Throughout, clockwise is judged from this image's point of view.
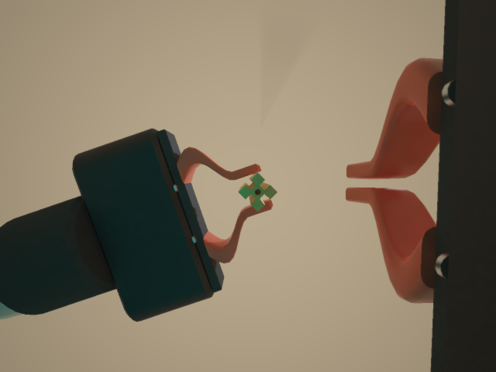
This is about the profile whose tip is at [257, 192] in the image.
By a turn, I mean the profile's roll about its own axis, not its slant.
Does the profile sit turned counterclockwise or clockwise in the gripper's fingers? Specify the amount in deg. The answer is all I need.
26° counterclockwise
